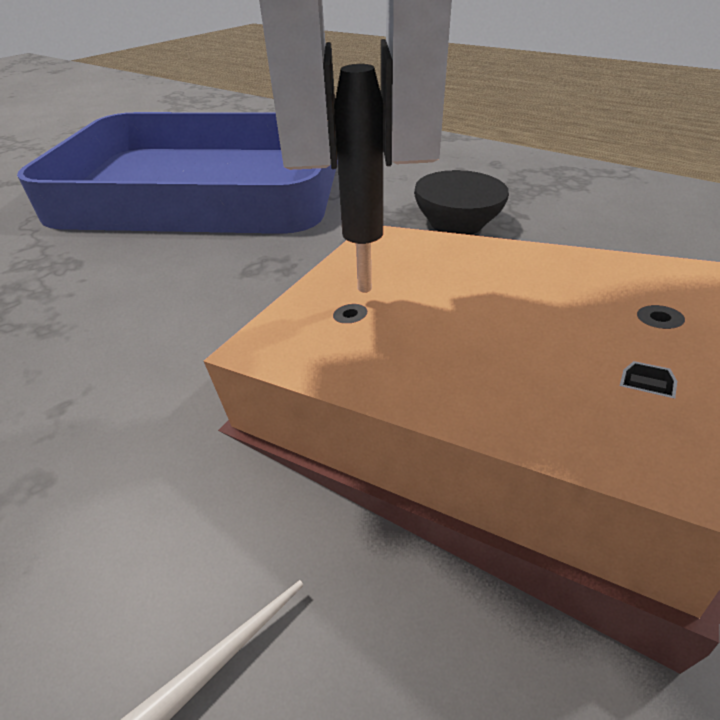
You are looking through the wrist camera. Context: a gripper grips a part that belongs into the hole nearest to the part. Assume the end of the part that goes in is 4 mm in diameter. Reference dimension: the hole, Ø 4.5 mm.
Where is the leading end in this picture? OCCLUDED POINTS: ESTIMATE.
[364, 290]
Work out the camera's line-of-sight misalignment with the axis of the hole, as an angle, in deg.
57.0°
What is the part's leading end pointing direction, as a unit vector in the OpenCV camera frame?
[0.04, 0.73, 0.68]
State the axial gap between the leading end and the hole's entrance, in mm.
4 mm
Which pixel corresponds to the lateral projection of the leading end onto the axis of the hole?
[348, 300]
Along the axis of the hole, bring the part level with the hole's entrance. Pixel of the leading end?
[366, 302]
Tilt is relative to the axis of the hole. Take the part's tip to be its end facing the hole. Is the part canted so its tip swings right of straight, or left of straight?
Left
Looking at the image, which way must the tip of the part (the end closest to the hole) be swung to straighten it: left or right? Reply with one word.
right
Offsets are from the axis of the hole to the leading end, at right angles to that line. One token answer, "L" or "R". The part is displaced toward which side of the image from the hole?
R
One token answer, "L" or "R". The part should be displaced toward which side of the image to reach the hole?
L
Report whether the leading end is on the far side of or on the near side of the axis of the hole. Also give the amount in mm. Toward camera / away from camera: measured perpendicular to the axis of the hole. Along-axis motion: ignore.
far side, 4 mm
